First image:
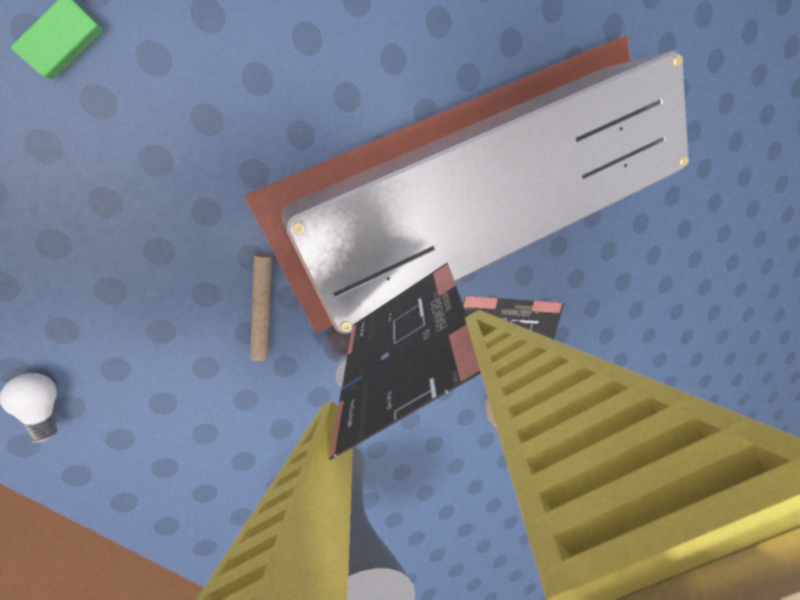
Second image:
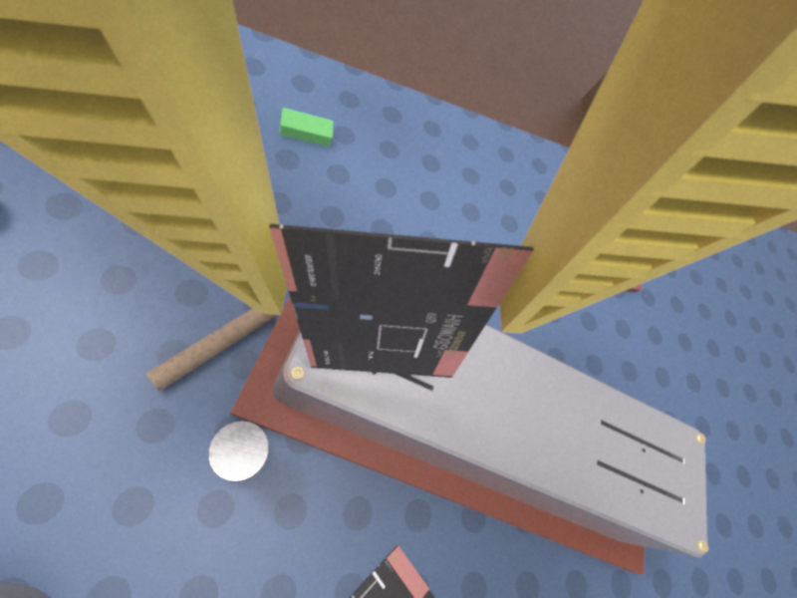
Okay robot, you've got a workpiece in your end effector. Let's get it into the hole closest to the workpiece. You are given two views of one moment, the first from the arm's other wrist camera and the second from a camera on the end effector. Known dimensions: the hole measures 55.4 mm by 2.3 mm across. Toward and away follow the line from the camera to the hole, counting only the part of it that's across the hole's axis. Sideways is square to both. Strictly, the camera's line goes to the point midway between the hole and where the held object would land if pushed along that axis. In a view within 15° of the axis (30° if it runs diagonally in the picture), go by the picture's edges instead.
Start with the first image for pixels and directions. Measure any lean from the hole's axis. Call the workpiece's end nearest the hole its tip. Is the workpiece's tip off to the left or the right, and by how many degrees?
The right, 17°
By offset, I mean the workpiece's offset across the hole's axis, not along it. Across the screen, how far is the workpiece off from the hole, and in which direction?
2.2 mm to the right
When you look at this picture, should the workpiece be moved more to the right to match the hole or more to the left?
left
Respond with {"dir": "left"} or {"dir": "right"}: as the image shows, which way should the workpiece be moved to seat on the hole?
{"dir": "left"}
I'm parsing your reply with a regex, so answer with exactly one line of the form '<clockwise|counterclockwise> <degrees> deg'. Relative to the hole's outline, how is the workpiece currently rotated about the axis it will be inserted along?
counterclockwise 15 deg
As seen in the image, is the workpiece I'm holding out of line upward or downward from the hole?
downward
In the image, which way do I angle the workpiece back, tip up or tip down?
Tip down
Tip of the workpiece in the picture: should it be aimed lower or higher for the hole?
lower
